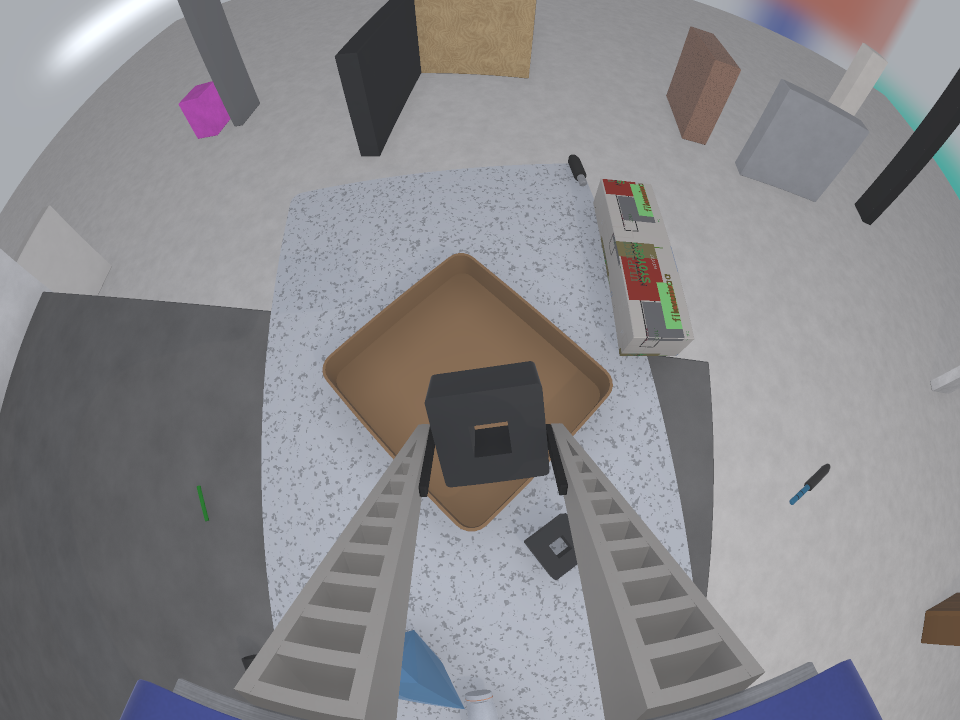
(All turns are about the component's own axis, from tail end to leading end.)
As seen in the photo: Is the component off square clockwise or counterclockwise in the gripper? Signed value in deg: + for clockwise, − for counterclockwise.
-9
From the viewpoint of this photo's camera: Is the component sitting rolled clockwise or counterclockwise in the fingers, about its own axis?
counterclockwise
